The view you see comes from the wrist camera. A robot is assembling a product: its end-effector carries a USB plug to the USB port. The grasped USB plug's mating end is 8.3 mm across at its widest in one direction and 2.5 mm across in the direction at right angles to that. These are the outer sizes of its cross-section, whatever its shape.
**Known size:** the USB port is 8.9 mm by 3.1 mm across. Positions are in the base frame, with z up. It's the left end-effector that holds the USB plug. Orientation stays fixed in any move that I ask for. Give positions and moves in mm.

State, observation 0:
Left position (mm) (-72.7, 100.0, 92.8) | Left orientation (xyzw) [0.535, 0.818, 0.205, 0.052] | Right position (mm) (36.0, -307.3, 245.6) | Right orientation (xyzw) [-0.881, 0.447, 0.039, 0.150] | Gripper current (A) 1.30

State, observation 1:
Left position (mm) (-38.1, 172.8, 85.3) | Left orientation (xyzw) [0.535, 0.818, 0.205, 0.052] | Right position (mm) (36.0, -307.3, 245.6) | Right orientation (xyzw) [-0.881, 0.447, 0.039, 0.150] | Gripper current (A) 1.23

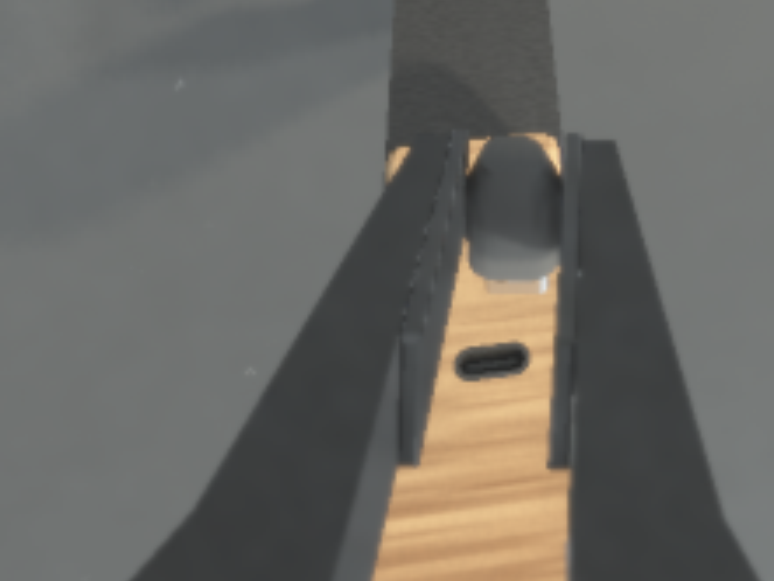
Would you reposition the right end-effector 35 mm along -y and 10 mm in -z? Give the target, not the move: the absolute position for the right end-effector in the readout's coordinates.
(36.0, -342.3, 235.6)
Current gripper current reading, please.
1.23 A
